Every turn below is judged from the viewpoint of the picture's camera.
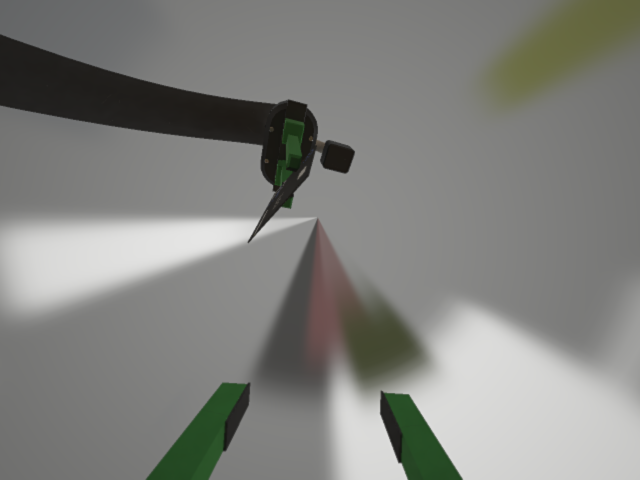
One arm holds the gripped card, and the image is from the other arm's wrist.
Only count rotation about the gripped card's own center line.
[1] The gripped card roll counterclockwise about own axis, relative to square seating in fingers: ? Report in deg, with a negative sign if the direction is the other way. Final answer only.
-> -28

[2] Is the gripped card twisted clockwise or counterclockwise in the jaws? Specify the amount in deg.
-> Clockwise, 28 degrees
